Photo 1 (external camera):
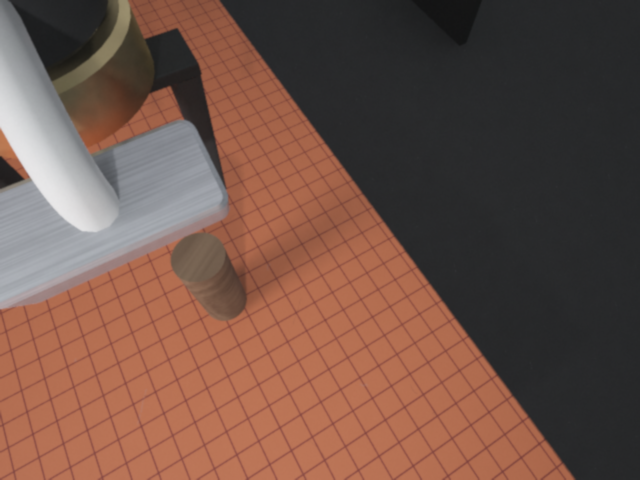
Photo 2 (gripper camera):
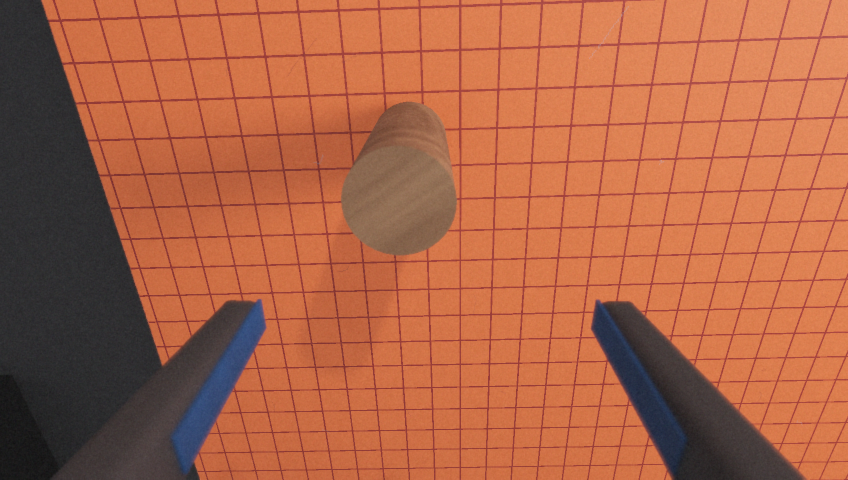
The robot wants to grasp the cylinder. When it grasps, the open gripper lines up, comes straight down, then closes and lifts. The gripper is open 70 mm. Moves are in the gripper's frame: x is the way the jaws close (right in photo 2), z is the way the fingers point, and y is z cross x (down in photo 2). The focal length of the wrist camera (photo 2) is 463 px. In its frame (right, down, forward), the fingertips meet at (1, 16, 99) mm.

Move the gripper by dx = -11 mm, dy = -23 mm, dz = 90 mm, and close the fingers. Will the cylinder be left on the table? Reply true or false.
true

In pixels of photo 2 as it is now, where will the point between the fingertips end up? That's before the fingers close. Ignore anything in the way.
(398, 126)

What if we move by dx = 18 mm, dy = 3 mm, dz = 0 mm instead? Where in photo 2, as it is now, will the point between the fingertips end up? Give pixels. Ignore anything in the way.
(513, 326)
